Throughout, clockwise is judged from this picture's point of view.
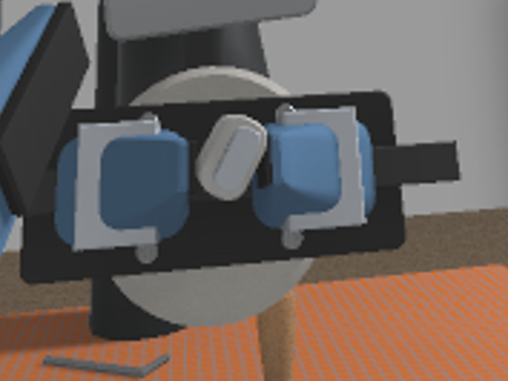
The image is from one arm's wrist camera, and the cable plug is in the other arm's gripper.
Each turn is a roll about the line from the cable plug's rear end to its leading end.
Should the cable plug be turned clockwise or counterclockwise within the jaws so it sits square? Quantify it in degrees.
Counterclockwise, 30°

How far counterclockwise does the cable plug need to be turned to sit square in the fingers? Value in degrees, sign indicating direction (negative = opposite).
+30
